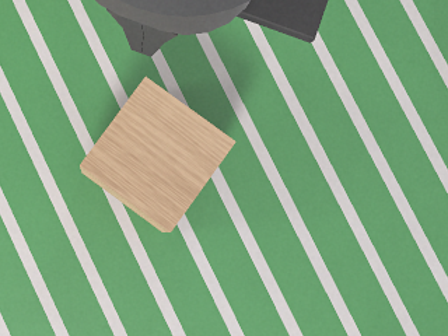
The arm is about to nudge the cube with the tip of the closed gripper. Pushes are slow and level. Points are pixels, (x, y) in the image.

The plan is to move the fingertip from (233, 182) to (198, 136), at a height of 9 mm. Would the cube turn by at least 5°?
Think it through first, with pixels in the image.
In the image, it goes mostly up.
The center of mass is at (154, 158).
The push's line passes right of the center of mass.
Pushing up, right of the center of mass, turns it counterclockwise.
Answer: Yes
